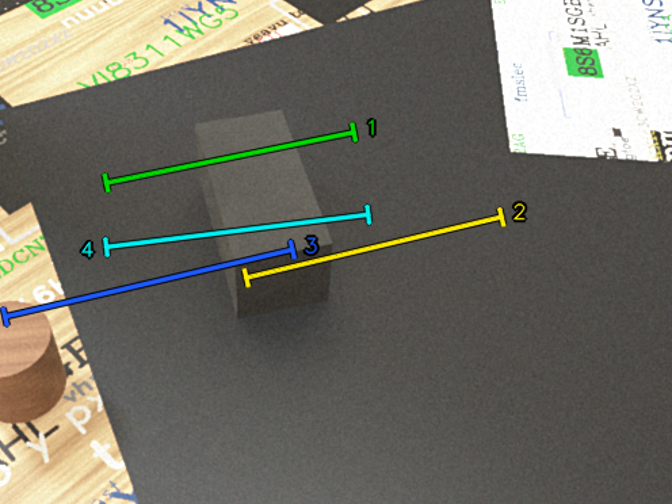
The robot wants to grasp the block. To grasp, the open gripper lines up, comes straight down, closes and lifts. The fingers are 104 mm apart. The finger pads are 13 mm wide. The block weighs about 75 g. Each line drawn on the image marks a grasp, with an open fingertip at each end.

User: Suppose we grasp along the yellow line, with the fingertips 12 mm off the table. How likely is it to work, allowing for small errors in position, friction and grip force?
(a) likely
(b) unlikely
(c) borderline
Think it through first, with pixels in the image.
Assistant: Open fingertips: [246, 277] and [501, 216]
Way in: a finger hits the block at [235, 229].
Answer: b
